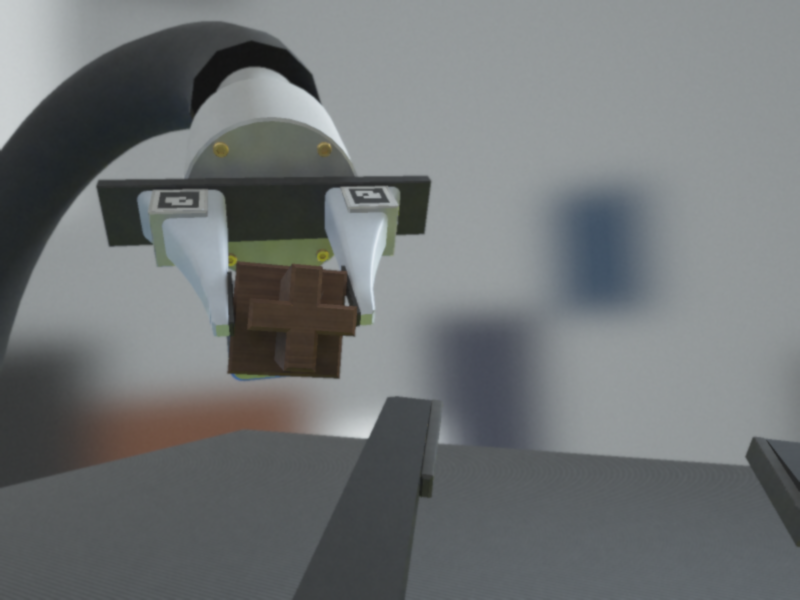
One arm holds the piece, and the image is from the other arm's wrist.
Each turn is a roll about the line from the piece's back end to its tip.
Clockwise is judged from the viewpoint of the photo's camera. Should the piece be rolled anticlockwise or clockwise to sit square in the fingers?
anticlockwise
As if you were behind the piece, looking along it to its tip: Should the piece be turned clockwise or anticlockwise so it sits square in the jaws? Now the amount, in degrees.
8° clockwise
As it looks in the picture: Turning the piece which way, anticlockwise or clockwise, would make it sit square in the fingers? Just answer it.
anticlockwise
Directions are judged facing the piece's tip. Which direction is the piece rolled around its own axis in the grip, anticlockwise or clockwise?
clockwise
